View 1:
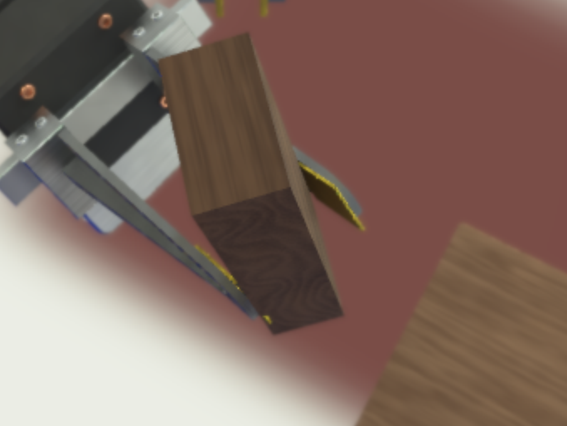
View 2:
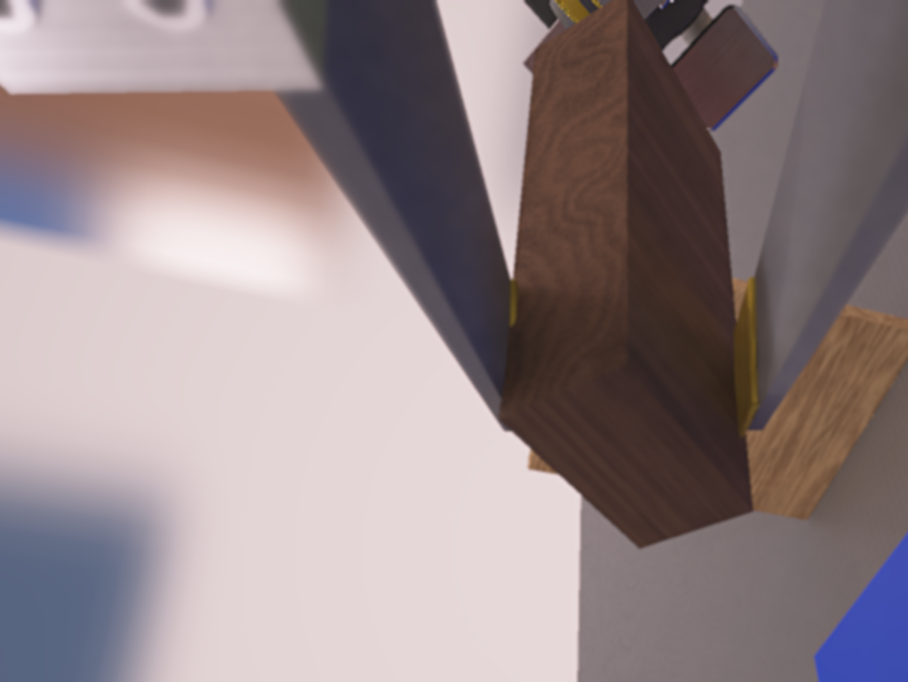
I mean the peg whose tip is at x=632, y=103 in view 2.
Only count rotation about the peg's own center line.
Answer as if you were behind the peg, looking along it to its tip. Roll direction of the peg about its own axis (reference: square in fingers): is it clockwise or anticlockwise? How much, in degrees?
30.7 degrees anticlockwise
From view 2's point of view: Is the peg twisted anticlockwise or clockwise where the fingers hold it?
Anticlockwise
